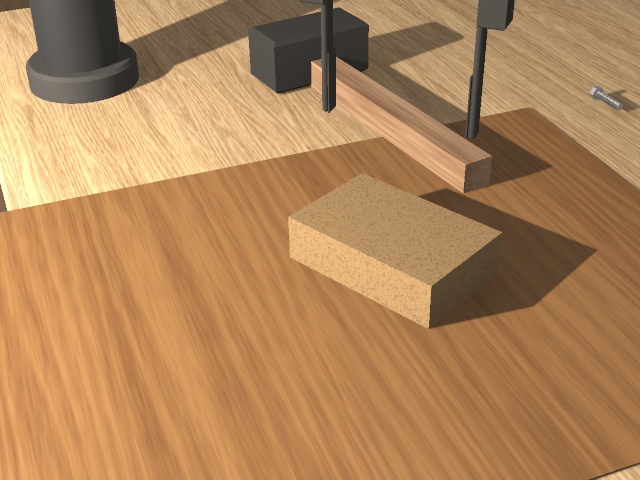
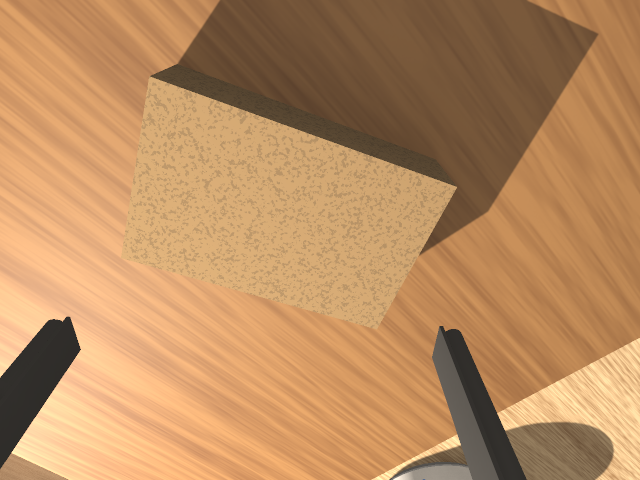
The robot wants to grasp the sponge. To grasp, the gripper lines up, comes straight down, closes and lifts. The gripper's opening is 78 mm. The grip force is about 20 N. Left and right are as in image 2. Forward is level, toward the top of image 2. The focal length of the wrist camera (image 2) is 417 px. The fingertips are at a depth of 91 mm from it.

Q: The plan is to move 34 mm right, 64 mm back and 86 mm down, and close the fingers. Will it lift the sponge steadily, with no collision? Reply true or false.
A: false

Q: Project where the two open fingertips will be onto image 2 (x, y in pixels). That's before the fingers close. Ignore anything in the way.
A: (278, 310) and (442, 314)

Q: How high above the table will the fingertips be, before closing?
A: 7 mm

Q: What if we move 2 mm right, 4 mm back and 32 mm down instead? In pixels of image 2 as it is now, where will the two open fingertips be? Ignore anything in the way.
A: (141, 266) and (411, 273)
